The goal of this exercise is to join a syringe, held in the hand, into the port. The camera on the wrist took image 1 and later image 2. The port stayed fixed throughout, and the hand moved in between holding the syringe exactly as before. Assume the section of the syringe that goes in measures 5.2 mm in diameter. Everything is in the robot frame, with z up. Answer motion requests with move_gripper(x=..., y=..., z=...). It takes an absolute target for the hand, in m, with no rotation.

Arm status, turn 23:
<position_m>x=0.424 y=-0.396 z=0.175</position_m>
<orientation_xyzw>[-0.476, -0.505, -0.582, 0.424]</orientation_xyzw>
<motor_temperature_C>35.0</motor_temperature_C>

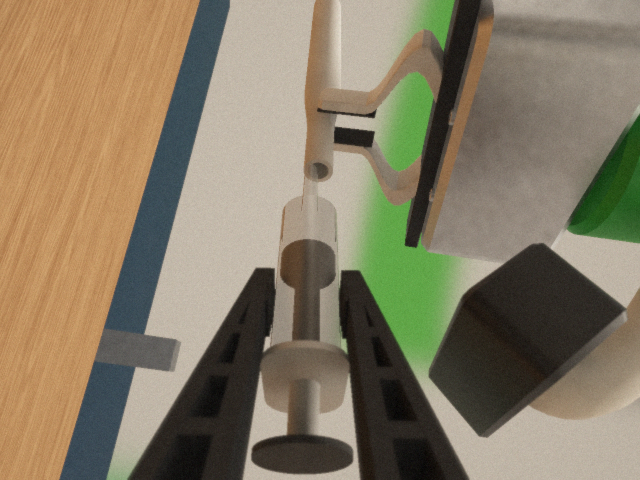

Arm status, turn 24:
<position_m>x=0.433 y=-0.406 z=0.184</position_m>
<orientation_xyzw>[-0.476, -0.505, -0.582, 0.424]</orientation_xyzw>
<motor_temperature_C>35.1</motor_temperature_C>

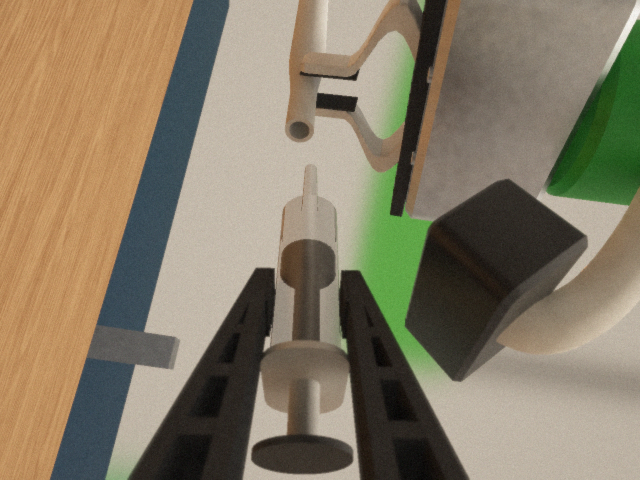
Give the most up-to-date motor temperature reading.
35.1 C
